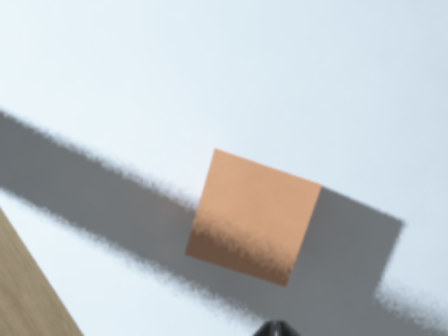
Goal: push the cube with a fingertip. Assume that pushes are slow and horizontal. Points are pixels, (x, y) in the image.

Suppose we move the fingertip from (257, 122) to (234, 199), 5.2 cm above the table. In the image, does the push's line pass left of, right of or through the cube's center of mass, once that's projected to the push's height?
Left of it

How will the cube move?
It slides, and turns counterclockwise by about 25° (seen from above).
